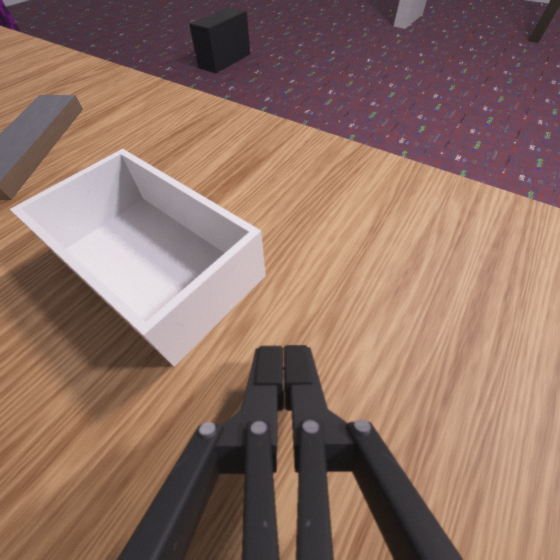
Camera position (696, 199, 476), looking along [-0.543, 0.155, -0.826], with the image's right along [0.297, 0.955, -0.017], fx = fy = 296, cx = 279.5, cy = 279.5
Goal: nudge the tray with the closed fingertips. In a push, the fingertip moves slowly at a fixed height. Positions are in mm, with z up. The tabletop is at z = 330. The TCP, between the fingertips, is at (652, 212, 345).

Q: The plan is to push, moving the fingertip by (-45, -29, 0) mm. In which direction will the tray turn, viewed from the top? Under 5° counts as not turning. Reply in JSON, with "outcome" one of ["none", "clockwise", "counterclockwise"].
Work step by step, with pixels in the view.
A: The push goes from (283, 358) to (204, 294).
In the view, it goes mostly left.
The center of mass is at (148, 249).
The push's line passes through the center of mass.
Pushing left, through the center of mass, slides it with almost no turn.
Answer: {"outcome": "none"}
